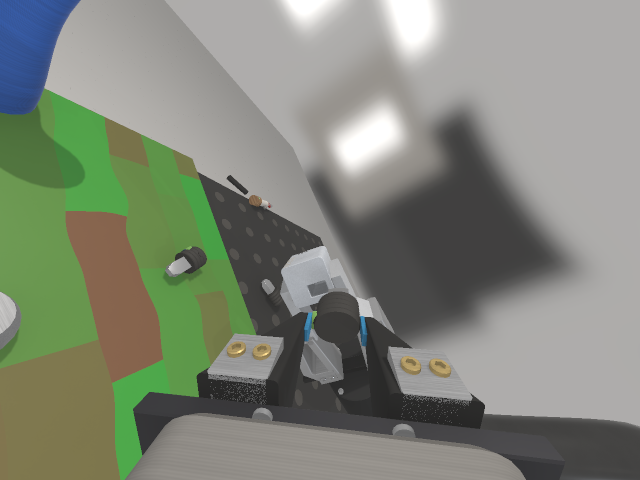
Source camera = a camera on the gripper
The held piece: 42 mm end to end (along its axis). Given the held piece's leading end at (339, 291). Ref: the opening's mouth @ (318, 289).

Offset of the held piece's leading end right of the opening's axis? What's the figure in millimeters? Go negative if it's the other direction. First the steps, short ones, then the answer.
Leading end at (339, 291), opening at (318, 289)
Gap along the axis ≈ 1.2 mm
Pushed straight in, it lands at (339, 290)
Its miss has a component of 21.0 px right
Scale that way ≈ 1.45 px/mm
Offset = 21.0 / 1.45 = 14.5 mm
=> +14.5

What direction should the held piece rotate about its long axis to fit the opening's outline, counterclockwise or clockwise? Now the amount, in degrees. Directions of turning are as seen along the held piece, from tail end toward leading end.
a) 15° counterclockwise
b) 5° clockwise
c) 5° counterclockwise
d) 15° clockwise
a

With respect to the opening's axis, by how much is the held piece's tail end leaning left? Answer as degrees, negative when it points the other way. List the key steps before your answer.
Leading end at (339, 291)
30 mm back along its center line: (337, 314)
If it were straight, that would be at (338, 315)
The difference has a component of 1.3 px left
At about 1.83 px/mm, that's 1.3 / 1.83 = 0.7 mm
Its tail end leans asin(0.7 / 30) = 1° that way, so its leading end points right
=> +1

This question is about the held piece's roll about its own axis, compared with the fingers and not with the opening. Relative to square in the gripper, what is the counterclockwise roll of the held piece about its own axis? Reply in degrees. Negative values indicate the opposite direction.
+6
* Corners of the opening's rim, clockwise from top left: (307, 286), (324, 280), (329, 292), (311, 297)
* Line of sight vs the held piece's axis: 25°
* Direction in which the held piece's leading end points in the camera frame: [0.12, -0.21, 0.97]
